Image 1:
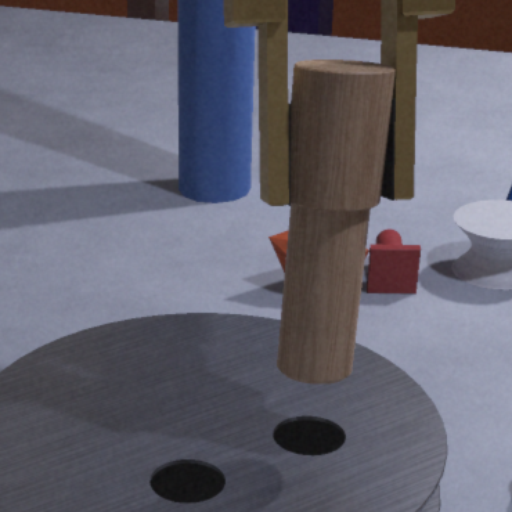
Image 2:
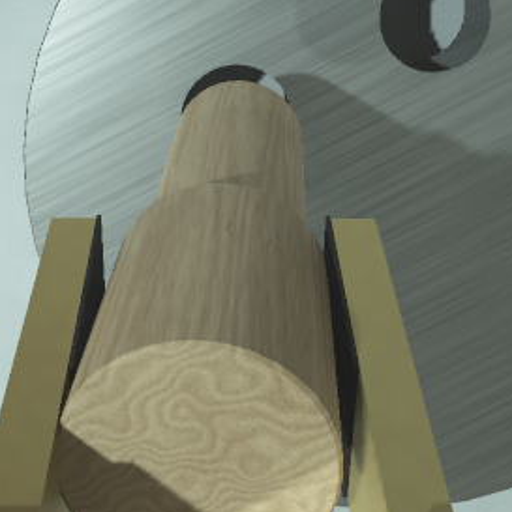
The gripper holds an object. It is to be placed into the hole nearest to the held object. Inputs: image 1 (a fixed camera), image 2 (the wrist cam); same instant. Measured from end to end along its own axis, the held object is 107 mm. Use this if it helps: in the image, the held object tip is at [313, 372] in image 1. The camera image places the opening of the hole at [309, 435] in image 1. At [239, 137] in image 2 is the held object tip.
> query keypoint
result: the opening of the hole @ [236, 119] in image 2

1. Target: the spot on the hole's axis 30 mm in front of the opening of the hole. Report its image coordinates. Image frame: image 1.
[313, 365]
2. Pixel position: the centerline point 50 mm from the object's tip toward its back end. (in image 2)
[226, 241]
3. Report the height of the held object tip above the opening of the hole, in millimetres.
27.7 mm
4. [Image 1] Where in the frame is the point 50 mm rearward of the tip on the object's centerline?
[327, 236]
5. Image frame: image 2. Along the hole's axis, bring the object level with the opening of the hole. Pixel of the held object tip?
[236, 115]
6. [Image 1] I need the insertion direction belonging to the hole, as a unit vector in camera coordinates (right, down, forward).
[0.04, 0.83, 0.55]
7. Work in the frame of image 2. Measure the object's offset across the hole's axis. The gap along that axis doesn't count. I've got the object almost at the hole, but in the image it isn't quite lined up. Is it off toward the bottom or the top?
top
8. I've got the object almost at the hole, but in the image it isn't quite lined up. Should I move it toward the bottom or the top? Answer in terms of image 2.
bottom
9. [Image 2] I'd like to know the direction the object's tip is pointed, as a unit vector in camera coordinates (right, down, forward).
[0.05, -0.30, 0.95]
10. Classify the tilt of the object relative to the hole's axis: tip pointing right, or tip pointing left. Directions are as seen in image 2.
right
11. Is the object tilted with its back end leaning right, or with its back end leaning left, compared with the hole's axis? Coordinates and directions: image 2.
left
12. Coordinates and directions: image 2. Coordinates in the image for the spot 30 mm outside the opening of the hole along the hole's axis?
[240, 144]
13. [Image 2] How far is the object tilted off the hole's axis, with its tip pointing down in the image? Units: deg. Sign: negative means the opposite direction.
-9
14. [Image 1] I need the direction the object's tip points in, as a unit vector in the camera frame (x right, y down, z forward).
[-0.03, 0.91, 0.41]
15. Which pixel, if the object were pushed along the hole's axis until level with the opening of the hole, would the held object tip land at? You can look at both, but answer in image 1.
[309, 436]
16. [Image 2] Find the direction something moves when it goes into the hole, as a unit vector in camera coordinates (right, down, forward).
[-0.03, -0.14, 0.99]
